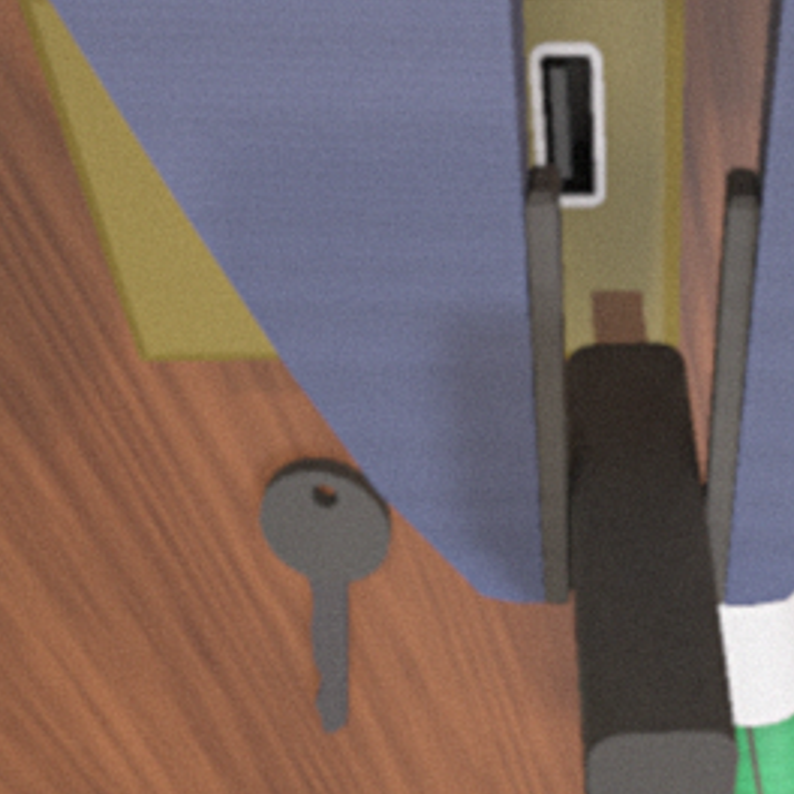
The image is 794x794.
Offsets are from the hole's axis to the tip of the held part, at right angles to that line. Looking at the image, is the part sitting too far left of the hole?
No

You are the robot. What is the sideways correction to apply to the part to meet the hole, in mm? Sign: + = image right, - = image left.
-6 mm

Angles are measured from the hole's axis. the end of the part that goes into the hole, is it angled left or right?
left

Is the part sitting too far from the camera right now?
Yes
